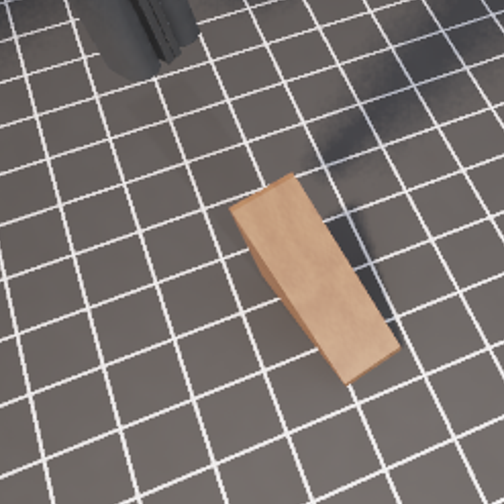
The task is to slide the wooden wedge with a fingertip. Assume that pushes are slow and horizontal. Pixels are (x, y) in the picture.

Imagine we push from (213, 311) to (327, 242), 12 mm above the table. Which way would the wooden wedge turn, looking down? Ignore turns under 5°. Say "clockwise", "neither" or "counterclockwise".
clockwise
